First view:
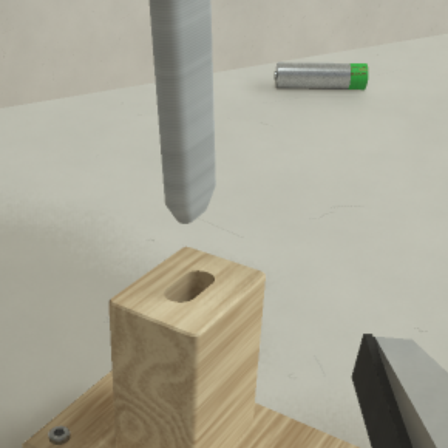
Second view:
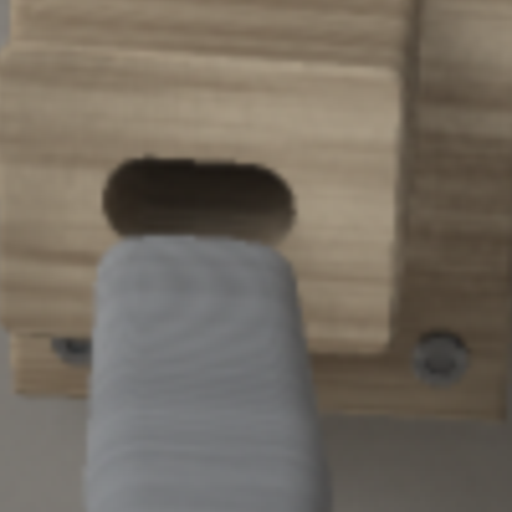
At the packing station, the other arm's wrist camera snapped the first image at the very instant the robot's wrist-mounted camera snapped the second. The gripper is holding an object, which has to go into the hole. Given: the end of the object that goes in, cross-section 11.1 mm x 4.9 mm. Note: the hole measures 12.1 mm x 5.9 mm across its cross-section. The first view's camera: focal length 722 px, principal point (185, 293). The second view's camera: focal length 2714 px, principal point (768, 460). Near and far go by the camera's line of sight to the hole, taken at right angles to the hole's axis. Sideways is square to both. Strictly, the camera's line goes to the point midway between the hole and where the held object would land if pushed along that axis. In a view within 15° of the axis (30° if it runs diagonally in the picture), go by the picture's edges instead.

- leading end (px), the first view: (191, 214)
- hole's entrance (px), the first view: (189, 286)
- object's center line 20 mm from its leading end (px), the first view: (186, 101)
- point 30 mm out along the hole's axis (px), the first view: (193, 126)
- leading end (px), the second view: (195, 261)
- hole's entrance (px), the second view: (199, 205)
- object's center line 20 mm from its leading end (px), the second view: (202, 374)
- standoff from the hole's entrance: 15.4 mm
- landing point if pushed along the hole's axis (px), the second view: (222, 191)
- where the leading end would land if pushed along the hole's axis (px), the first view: (190, 291)
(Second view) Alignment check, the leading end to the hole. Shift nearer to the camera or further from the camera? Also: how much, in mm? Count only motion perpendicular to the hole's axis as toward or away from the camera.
1.4 mm further
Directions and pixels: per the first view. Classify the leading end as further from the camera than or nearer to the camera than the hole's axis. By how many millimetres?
1.7 mm nearer
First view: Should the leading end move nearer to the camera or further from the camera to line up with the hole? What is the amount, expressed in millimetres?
1.7 mm further
